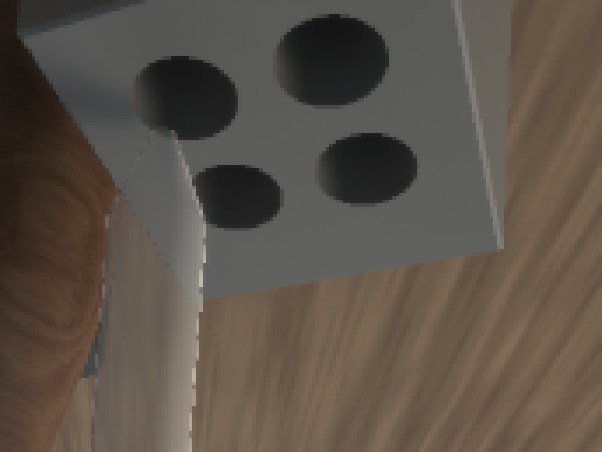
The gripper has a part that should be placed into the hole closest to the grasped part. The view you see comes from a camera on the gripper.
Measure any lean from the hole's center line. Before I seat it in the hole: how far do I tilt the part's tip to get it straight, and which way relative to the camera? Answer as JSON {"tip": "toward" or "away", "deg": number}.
{"tip": "away", "deg": 9}
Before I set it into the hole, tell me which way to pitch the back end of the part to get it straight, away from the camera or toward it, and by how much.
Toward the camera by 9°
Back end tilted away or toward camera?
away
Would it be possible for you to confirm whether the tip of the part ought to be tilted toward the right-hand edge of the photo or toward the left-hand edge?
It ought to be tilted toward the right-hand edge.
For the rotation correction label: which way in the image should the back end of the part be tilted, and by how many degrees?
Left, 2°
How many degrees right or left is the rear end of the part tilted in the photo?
2° right.
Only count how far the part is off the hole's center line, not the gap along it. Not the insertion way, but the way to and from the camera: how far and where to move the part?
3.0 mm closer to the camera
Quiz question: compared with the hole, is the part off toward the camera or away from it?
Away from it
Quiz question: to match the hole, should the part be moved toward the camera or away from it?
Toward it
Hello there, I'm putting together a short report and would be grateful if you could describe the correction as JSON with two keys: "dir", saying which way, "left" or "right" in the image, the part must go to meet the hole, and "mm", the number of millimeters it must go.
{"dir": "right", "mm": 1.8}
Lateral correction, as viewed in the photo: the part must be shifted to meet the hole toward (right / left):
Right
